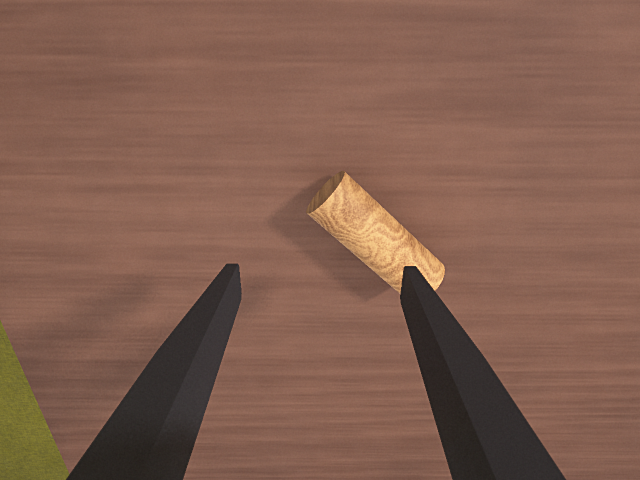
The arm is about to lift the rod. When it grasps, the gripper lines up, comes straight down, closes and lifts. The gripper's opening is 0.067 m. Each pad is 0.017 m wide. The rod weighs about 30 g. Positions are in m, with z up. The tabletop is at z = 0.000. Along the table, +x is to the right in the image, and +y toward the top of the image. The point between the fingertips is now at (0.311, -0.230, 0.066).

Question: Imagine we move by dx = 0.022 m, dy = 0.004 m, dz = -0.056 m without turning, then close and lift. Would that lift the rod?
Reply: Yes

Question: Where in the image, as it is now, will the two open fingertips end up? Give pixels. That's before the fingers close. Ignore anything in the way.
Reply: (300, 220) and (423, 221)

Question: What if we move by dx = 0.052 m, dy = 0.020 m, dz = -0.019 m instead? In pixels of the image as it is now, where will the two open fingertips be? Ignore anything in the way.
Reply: (364, 218) and (517, 220)

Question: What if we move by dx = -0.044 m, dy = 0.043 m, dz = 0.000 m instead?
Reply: (111, 178) and (293, 180)
